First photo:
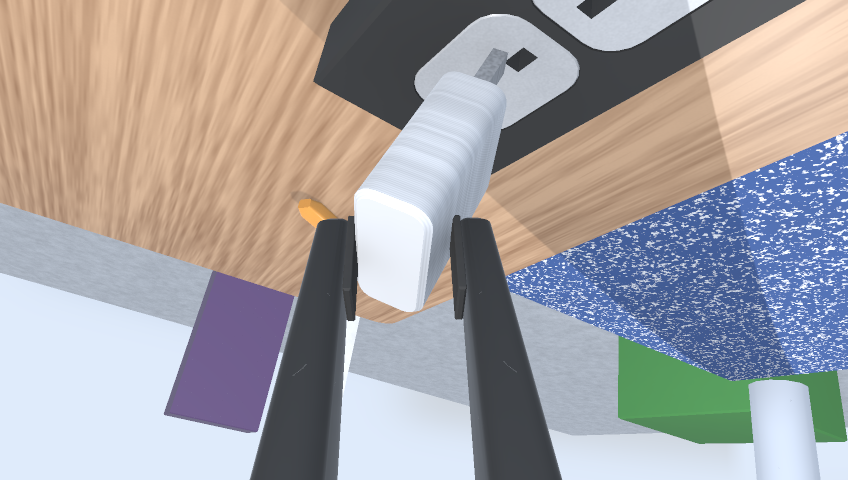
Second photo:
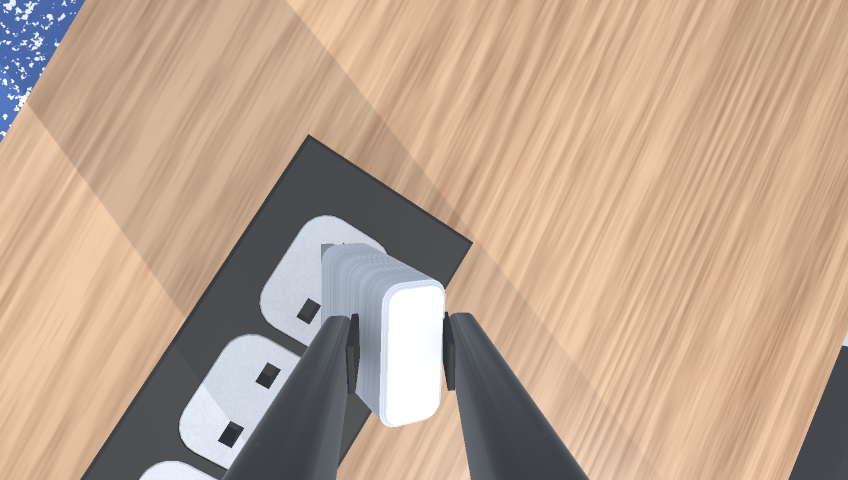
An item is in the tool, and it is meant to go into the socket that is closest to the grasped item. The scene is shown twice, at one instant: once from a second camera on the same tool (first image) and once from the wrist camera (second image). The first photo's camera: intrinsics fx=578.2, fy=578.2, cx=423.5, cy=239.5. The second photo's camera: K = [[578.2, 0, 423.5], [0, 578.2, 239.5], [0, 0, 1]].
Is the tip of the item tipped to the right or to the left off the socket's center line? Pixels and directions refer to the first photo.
Right
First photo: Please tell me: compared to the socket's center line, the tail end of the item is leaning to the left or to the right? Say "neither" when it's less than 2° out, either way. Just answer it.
Left
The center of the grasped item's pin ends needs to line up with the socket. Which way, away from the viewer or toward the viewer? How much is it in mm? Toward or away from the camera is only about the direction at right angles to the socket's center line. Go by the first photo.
0 mm
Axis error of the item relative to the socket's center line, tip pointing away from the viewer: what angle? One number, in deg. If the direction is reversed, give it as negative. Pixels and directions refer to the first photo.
14
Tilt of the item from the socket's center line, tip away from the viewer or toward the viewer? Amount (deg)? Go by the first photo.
14° away
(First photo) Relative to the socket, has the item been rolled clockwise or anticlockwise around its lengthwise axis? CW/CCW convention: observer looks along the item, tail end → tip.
Anticlockwise
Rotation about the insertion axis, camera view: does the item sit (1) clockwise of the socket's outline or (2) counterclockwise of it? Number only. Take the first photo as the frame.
2
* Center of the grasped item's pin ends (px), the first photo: [492, 94]
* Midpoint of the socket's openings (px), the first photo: [493, 80]
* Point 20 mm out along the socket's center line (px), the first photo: [485, 139]
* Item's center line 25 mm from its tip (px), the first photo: [457, 150]
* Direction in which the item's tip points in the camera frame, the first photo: [0.41, -0.70, 0.58]
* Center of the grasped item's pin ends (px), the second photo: [326, 285]
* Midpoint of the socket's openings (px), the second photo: [326, 283]
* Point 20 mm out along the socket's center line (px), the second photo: [330, 287]
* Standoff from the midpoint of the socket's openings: 5 mm
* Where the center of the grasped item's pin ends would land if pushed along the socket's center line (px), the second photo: [325, 284]
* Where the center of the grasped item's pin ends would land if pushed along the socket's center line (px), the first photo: [494, 80]
